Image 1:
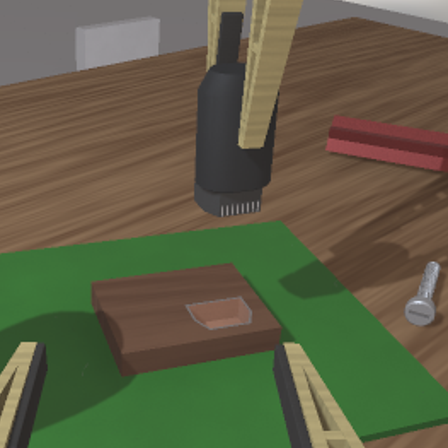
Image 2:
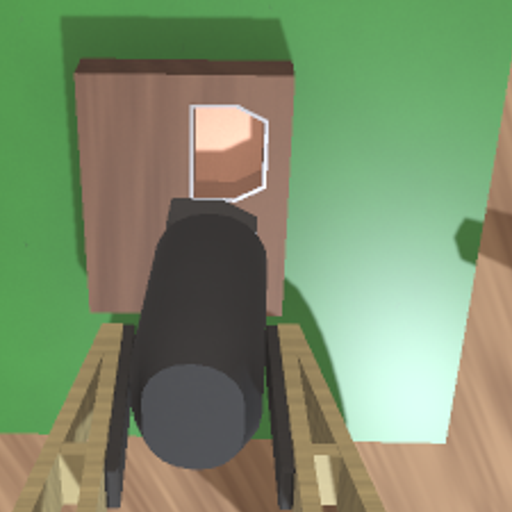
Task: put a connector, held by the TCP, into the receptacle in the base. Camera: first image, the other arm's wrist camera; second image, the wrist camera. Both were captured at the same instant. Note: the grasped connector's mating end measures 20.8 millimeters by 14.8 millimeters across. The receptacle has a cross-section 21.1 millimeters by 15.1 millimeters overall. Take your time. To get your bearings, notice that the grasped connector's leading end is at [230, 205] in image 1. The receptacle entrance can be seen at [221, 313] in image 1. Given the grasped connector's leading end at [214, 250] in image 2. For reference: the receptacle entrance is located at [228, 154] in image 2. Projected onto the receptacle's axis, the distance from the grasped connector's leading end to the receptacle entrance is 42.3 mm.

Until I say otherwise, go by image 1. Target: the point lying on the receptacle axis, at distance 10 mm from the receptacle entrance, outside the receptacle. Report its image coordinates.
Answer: [224, 290]
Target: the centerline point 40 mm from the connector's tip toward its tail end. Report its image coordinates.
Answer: [239, 84]
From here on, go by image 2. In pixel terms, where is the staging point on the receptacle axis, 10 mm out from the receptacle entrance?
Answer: [228, 174]
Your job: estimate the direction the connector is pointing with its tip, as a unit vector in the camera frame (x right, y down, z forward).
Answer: [0.08, -0.51, 0.86]
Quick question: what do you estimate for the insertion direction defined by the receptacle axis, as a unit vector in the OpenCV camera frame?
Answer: [0.03, -0.49, 0.87]
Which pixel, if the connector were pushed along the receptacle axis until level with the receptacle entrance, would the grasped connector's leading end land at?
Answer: [217, 154]
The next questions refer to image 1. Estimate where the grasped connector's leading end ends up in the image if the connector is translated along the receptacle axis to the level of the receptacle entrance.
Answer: [219, 309]
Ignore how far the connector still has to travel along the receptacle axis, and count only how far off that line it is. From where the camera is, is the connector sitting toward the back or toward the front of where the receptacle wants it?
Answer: back
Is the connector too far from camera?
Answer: Yes
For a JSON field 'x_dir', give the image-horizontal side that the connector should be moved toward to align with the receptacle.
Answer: right
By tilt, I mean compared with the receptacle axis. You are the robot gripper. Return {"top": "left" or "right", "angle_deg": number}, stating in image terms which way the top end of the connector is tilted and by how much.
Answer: {"top": "left", "angle_deg": 2}
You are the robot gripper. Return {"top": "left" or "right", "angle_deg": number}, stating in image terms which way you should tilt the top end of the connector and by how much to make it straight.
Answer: {"top": "right", "angle_deg": 2}
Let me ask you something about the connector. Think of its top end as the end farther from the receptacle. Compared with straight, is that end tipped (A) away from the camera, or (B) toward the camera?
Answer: A
